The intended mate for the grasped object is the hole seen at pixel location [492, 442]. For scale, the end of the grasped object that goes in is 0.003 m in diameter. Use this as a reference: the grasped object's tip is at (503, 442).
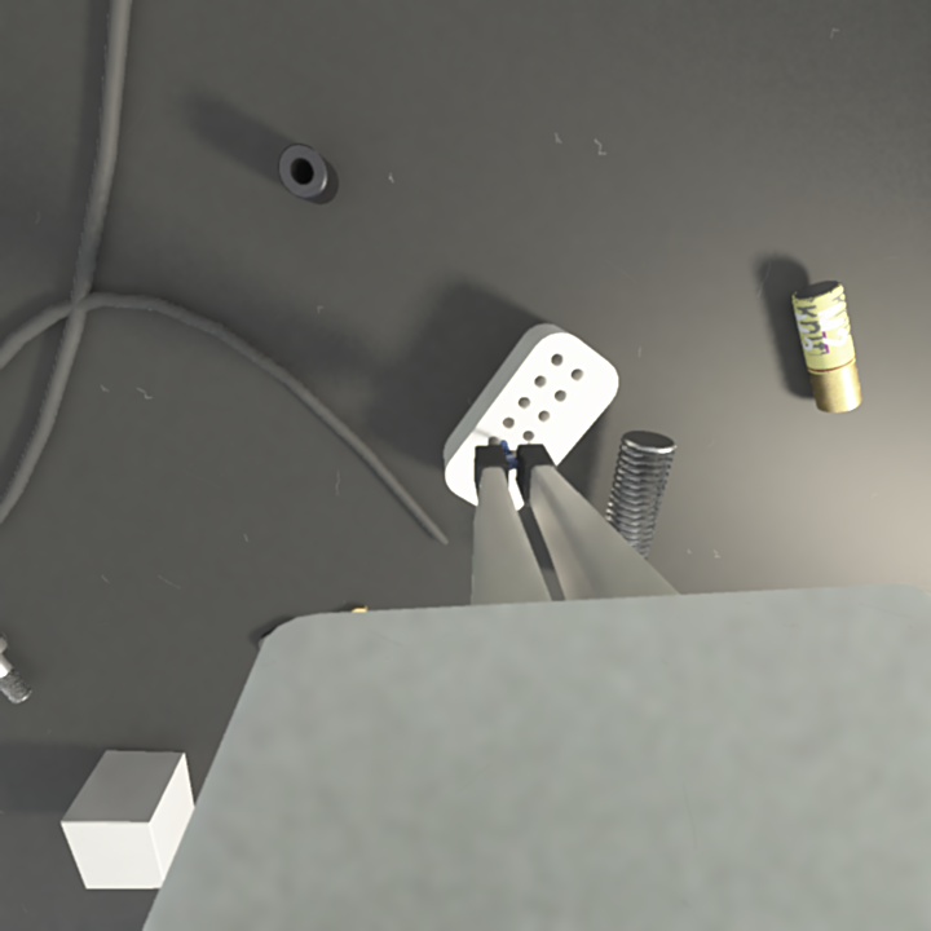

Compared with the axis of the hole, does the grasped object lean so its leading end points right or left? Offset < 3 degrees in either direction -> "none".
none

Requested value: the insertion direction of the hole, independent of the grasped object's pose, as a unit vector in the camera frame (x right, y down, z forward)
[-0.06, -0.42, 0.91]

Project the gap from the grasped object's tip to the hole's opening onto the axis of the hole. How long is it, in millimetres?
1 mm

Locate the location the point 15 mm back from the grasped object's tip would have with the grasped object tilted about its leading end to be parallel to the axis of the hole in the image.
(510, 460)

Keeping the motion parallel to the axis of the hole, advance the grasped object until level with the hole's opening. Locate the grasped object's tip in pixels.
(503, 441)
